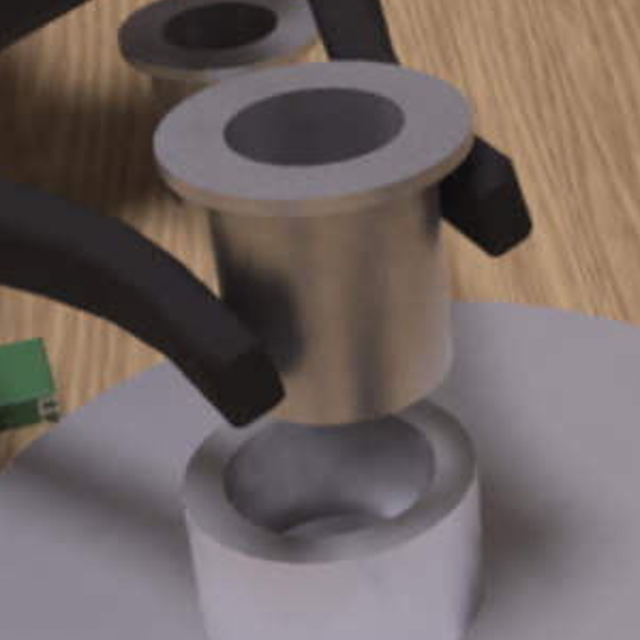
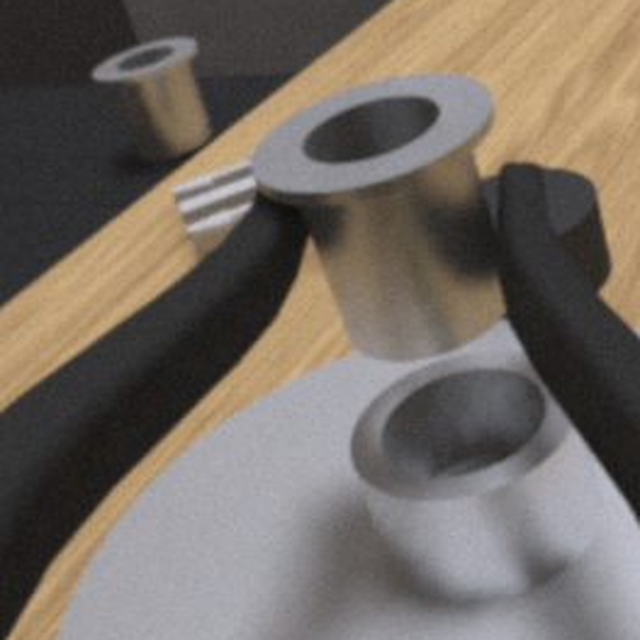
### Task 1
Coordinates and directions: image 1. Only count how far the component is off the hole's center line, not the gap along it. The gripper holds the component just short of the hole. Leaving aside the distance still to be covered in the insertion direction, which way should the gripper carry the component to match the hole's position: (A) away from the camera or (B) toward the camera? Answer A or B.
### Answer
A

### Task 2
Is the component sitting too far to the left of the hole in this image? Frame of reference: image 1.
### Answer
No

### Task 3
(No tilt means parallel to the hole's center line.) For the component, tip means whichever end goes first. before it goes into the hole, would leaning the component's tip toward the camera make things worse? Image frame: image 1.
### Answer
yes

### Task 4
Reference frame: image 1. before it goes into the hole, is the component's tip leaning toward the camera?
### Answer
yes

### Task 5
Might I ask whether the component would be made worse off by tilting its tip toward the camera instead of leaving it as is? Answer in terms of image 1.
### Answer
Yes
